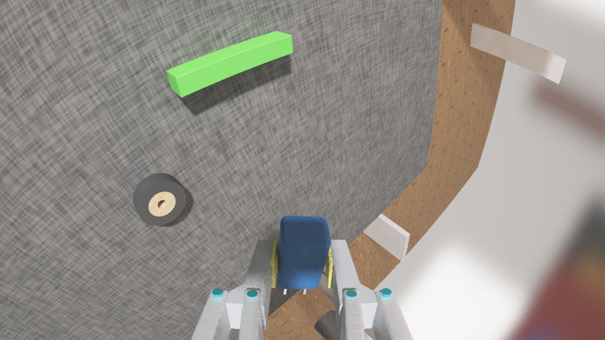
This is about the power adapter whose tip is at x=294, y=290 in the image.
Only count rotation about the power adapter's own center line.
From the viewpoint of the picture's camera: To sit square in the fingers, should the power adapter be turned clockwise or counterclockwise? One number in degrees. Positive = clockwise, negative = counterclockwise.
3.8
